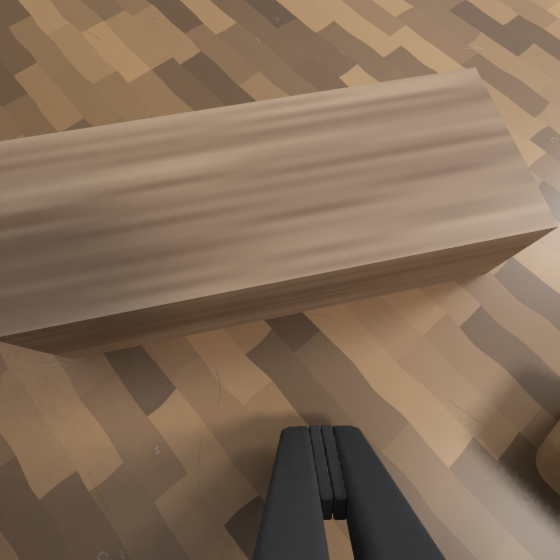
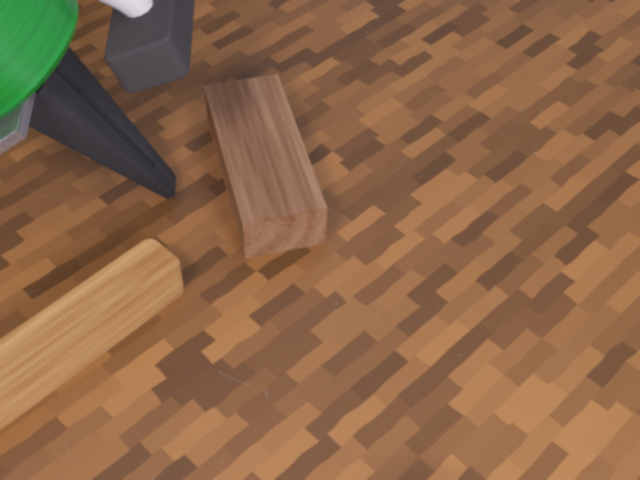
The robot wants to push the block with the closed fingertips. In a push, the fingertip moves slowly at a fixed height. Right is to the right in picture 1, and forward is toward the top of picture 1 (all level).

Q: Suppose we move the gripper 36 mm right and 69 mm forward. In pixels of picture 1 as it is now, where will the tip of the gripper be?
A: (433, 177)

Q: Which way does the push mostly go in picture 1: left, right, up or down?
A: up

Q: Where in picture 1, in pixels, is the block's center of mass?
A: (270, 215)

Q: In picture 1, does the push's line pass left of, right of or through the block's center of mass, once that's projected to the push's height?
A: Right of it

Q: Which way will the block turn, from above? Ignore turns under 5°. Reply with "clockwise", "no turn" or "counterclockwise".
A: counterclockwise
